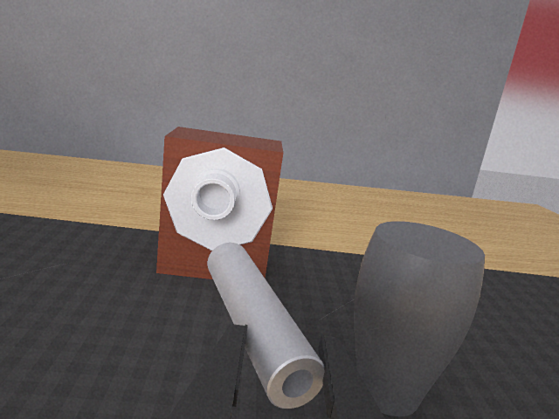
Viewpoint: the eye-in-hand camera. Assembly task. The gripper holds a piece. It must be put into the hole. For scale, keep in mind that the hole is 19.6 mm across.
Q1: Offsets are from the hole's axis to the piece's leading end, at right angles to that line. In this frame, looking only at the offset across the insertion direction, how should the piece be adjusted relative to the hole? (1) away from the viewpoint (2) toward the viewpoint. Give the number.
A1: 2
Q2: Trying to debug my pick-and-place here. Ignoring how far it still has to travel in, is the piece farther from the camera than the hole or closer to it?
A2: Farther
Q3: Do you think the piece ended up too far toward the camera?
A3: No
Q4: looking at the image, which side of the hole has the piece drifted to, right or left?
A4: right
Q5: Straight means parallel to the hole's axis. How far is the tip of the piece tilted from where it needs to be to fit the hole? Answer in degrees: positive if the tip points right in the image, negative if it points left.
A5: -19°
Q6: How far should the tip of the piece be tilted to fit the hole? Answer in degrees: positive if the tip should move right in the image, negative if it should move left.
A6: +19°
